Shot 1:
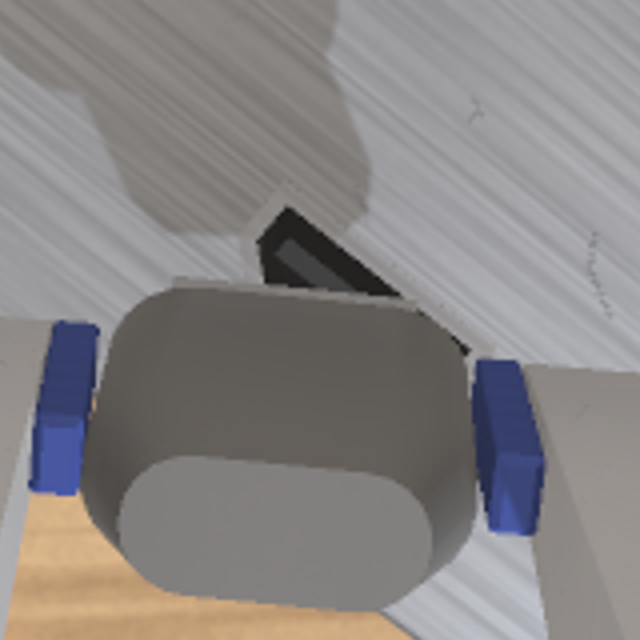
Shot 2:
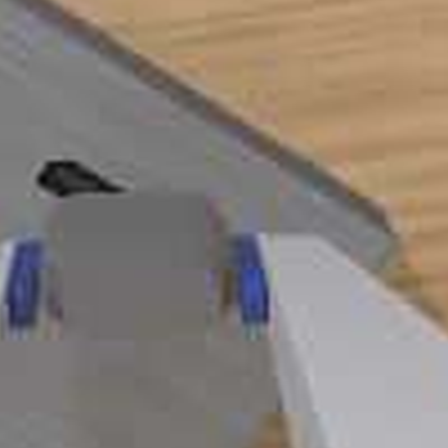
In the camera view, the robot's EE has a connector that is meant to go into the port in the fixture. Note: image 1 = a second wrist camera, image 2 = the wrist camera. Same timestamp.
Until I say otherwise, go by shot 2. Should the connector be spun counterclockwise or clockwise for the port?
Clockwise

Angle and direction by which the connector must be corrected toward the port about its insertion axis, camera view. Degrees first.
33.9° clockwise

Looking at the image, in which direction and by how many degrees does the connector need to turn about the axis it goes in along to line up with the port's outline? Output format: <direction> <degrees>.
clockwise 33.9

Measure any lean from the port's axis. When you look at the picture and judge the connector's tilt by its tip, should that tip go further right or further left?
The tip should go further right.

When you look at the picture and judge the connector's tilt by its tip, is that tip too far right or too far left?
The tip is too far left.

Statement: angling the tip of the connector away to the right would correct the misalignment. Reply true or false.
true

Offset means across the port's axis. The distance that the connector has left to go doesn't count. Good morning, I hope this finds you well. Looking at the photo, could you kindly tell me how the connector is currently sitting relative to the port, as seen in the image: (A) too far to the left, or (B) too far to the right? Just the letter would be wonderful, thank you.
B

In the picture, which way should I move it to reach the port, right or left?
left
